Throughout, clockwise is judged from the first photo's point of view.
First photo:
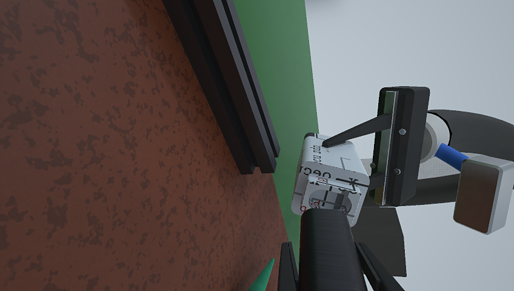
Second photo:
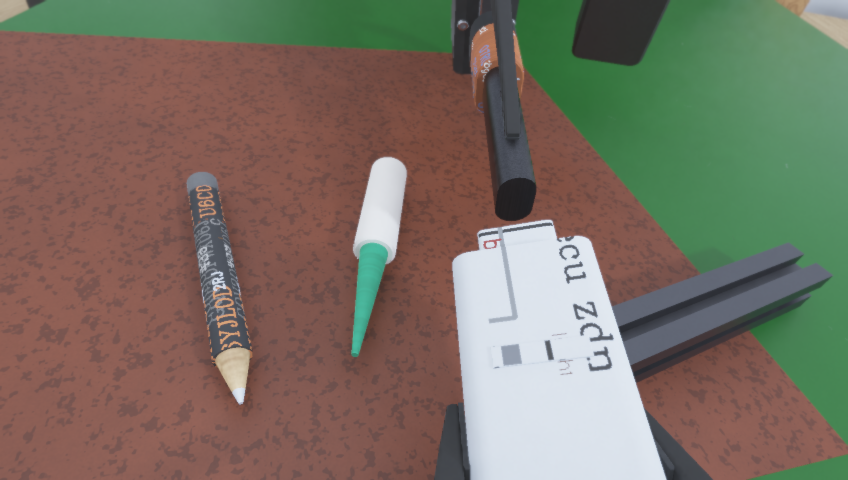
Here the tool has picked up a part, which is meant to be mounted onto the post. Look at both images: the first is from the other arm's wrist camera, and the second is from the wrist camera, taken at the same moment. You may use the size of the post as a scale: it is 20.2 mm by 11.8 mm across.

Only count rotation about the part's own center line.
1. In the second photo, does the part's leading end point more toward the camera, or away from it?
Away

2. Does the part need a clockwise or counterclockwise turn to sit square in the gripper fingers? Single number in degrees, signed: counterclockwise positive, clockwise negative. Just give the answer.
11
